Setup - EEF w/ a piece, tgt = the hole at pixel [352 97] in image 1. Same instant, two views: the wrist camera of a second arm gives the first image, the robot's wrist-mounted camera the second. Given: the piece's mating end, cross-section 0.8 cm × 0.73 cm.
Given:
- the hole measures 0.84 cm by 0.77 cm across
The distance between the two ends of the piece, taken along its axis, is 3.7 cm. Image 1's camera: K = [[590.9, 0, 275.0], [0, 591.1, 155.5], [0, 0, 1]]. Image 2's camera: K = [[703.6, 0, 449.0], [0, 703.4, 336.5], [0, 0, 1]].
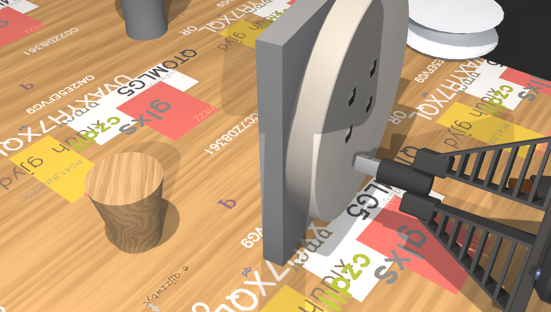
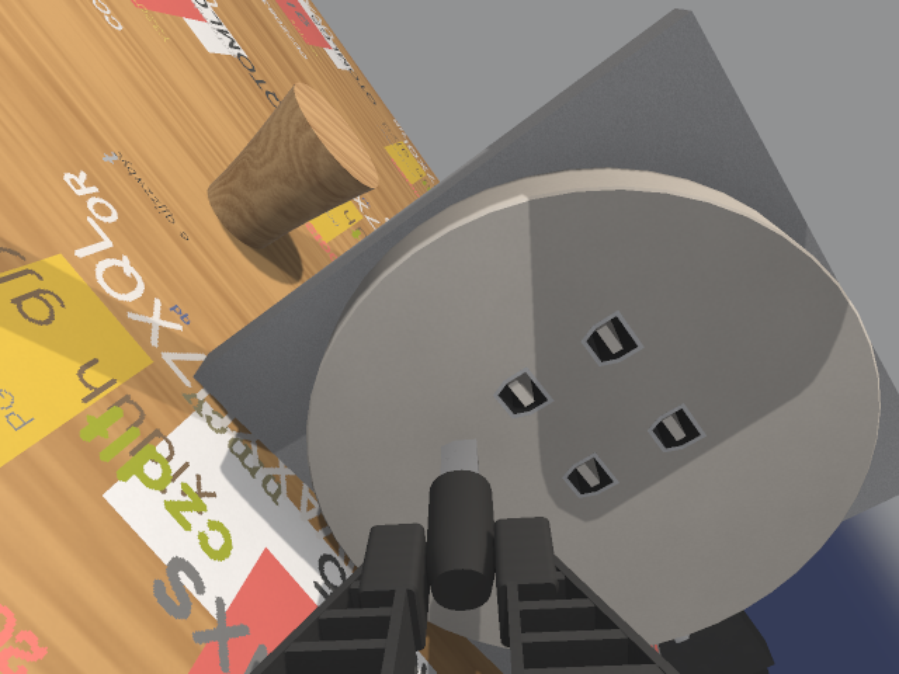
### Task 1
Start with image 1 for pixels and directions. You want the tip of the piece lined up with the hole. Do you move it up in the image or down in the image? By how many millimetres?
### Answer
Up, 28.0 mm

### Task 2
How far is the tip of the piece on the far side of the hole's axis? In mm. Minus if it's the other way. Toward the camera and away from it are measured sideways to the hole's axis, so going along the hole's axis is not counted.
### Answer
26.0

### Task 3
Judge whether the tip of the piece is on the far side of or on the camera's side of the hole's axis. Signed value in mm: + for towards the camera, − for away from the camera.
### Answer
-26.0

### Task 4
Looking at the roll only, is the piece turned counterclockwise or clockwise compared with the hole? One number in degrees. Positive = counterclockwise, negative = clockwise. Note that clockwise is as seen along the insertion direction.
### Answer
-32

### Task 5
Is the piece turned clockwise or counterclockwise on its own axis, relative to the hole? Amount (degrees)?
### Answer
Clockwise, 32 degrees

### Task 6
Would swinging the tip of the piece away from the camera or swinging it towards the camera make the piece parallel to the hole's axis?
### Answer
Towards
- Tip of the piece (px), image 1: (357, 161)
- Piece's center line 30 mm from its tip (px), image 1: (416, 180)
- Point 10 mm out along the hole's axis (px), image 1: (373, 103)
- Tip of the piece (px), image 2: (460, 455)
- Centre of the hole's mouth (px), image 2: (610, 341)
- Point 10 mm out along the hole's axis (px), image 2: (620, 366)
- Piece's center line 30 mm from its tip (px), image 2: (461, 559)
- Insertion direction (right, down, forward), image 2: [0.02, -0.46, 0.89]
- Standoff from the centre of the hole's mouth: 4.8 mm
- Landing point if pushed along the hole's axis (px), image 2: (460, 442)
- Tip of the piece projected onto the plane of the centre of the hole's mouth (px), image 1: (347, 158)

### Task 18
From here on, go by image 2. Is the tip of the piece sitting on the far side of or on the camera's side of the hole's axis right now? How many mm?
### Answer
Far side, 18.4 mm

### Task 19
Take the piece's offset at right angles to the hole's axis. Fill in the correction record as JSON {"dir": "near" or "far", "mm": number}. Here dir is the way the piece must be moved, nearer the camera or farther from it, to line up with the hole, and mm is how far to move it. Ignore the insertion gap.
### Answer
{"dir": "near", "mm": 18.4}

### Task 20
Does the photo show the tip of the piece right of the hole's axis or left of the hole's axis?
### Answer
Left

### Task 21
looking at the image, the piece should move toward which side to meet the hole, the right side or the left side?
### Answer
the right side

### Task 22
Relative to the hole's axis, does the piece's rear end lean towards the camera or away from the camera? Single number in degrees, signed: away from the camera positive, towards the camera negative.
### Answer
-2

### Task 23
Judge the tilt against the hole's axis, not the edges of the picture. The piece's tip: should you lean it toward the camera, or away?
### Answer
toward
